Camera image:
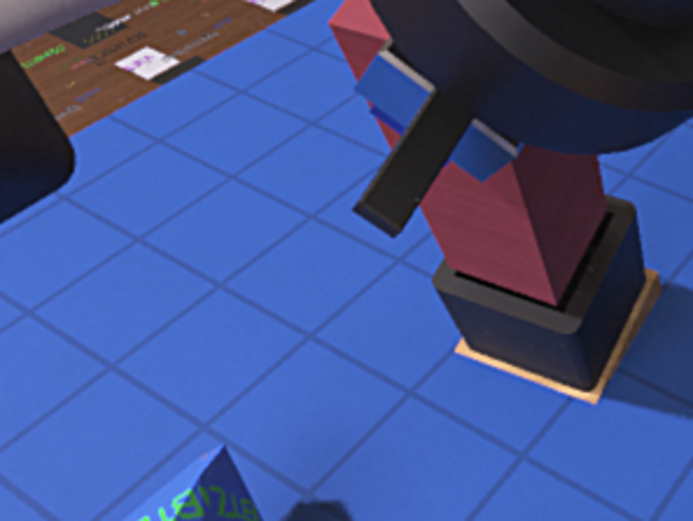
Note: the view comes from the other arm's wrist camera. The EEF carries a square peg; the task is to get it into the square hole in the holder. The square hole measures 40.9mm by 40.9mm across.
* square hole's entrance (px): [534, 244]
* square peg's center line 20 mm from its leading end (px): [517, 202]
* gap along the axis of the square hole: 6.3 mm
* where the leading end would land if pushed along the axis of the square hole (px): [532, 248]
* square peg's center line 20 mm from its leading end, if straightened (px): [516, 202]
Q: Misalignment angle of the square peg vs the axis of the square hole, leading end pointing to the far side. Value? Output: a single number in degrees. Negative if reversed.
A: 0
